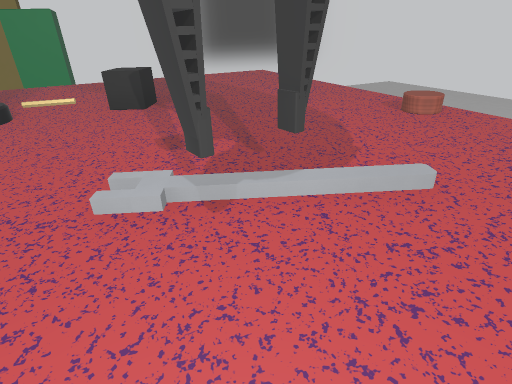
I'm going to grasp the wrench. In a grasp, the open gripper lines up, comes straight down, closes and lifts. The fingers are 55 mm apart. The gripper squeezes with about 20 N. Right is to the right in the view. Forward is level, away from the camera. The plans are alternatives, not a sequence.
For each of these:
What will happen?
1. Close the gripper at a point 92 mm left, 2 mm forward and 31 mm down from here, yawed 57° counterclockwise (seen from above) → It swings in the fingers, since they grip too far from its center of mass.
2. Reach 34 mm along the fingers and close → A finger hits the wrench on the way in.
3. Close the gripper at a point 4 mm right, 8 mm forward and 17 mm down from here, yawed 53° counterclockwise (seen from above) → The fingers miss it, and close on air.
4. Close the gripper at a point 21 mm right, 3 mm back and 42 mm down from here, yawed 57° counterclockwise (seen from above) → A finger hits the table on the way in.
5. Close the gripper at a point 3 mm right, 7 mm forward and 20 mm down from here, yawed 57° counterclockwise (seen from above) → The fingers miss it, and close on air.
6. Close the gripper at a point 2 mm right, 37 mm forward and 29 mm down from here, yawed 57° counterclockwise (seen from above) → A finger hits the wrench on the way in.
